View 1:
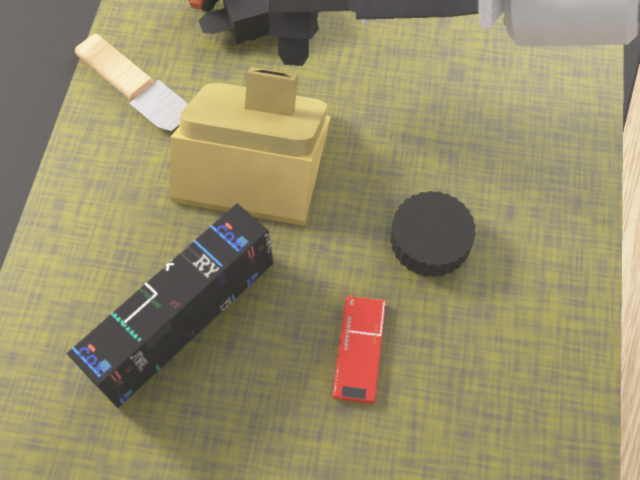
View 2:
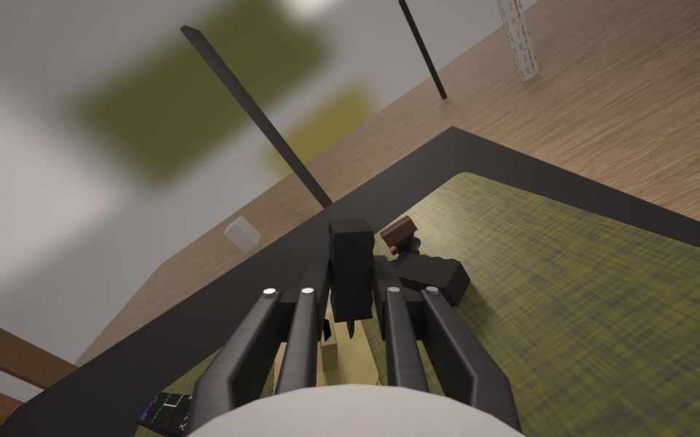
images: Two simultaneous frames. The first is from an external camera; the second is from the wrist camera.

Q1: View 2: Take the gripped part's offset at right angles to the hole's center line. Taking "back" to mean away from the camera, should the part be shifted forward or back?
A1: back
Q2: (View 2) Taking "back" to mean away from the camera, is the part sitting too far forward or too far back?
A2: too far forward
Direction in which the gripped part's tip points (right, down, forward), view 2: [0.00, 0.96, 0.29]
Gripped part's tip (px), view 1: (293, 65)
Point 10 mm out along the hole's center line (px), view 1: (274, 55)
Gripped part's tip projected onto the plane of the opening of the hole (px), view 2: (350, 335)
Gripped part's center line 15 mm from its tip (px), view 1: (293, 39)
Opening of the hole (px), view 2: (326, 328)
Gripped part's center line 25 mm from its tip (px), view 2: (350, 298)
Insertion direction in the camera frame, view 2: [0.01, 0.92, 0.39]
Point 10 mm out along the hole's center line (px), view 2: (325, 316)
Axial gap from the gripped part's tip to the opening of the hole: 1.7 mm
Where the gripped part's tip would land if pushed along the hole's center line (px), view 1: (293, 67)
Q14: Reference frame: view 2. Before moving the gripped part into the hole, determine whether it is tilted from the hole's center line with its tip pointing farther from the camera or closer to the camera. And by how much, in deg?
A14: 6° closer
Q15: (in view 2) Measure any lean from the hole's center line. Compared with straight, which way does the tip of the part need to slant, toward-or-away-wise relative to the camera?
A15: Away from the camera
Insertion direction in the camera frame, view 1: [-0.11, 0.85, 0.51]
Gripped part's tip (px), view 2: (350, 333)
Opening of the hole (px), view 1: (272, 72)
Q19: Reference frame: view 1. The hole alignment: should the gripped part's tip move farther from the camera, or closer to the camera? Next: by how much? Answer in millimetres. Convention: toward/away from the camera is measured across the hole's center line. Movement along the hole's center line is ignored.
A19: 12.0 mm closer
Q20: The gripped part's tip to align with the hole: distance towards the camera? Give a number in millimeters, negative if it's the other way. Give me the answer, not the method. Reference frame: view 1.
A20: +12.0
